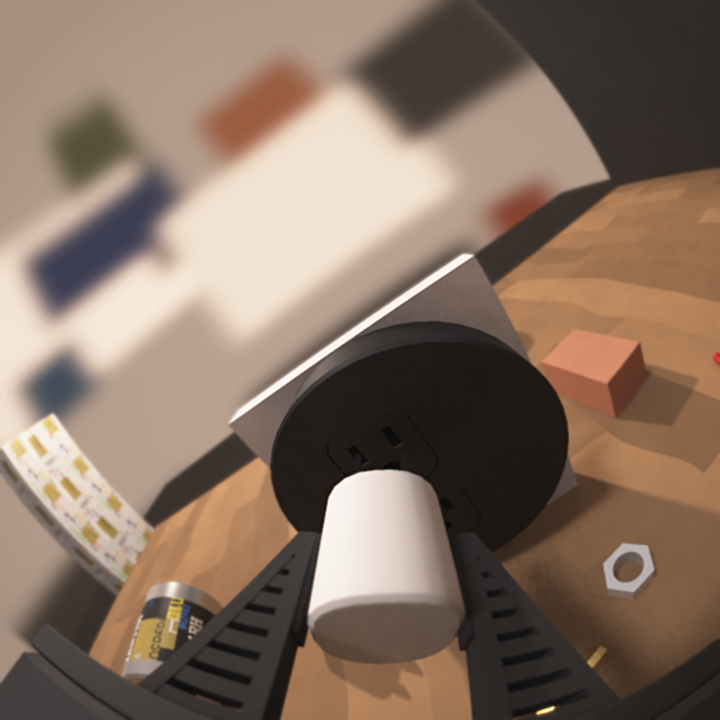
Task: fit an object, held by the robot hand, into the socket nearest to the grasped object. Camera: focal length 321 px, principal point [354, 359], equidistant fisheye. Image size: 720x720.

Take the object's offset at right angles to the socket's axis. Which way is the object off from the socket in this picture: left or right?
left

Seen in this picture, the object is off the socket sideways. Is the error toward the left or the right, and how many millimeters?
Toward the left, 0.9 mm

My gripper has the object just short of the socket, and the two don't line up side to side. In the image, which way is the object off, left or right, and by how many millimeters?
Left, 0.9 mm

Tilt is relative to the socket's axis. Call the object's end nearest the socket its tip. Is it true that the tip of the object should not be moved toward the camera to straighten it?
No

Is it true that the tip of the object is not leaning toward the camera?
Yes

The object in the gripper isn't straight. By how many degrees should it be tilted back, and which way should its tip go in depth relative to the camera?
4°, tip toward the camera

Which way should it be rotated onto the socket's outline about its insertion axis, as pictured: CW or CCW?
CCW
